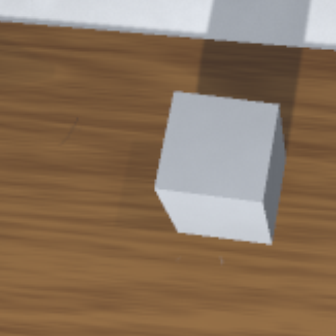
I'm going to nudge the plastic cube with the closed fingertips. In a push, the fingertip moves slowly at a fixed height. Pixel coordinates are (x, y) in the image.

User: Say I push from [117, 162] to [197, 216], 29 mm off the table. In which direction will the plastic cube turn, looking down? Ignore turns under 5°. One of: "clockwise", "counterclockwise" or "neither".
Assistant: counterclockwise
